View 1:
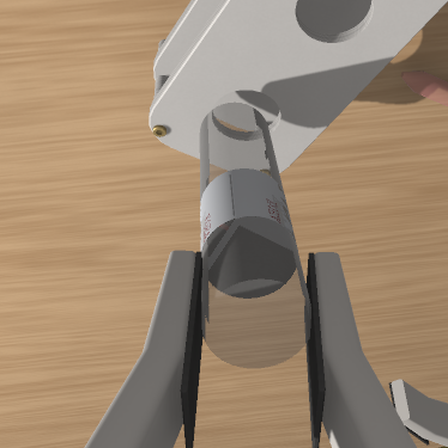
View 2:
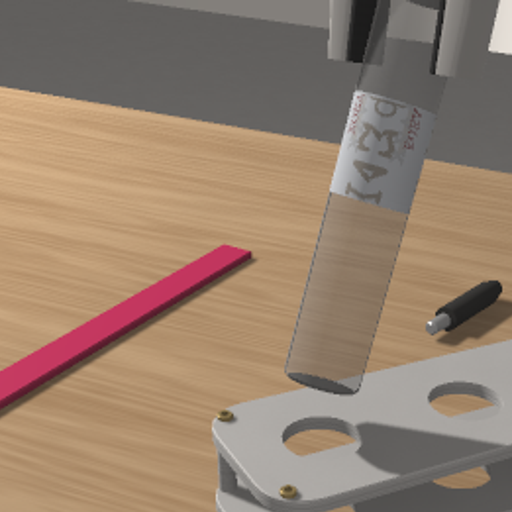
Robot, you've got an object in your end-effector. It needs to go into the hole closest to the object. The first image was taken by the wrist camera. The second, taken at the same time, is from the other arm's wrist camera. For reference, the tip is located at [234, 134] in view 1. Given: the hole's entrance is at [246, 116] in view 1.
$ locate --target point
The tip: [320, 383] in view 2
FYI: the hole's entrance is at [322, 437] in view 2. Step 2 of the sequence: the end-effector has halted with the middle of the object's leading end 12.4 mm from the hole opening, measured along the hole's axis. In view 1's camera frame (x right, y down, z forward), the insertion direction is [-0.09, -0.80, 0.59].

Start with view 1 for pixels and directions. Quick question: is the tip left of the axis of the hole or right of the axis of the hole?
left
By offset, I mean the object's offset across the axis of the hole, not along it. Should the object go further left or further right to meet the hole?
right
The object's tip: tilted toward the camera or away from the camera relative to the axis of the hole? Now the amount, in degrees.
away, 22.6°
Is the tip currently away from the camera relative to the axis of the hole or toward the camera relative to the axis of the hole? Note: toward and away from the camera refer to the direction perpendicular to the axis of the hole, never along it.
toward
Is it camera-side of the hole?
Yes.
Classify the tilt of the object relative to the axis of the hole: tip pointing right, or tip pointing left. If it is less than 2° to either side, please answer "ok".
left
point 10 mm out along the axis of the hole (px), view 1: [247, 139]
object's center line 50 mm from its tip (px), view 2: [375, 182]
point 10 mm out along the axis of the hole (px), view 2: [323, 403]
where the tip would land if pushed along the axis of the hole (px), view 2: [319, 425]
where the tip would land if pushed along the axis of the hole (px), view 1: [234, 104]
